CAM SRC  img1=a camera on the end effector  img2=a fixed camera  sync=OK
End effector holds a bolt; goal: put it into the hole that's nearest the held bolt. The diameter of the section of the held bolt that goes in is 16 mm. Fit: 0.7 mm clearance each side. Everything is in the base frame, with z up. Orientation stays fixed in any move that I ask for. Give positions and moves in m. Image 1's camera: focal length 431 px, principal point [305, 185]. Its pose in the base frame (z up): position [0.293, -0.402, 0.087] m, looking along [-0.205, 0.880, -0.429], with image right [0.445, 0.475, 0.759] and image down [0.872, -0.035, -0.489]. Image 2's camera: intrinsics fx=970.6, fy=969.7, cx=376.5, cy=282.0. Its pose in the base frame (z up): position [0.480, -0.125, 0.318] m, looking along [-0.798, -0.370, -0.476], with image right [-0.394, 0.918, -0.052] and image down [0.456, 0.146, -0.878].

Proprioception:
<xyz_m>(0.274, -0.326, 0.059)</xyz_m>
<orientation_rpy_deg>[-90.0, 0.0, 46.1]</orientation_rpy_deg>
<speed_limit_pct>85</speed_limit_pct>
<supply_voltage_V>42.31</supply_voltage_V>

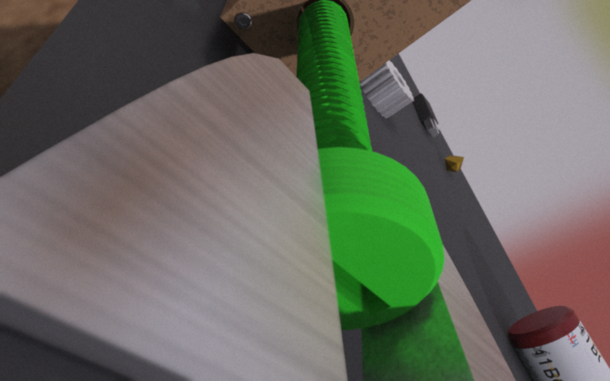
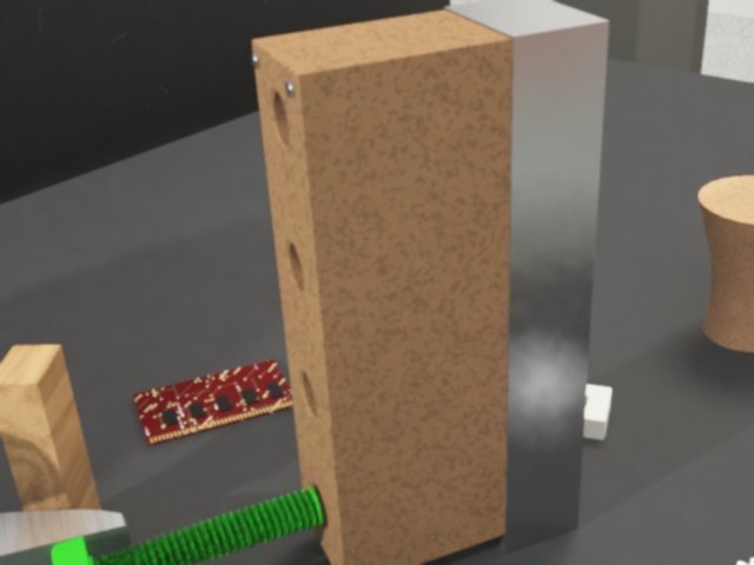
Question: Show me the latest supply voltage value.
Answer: 42.31 V
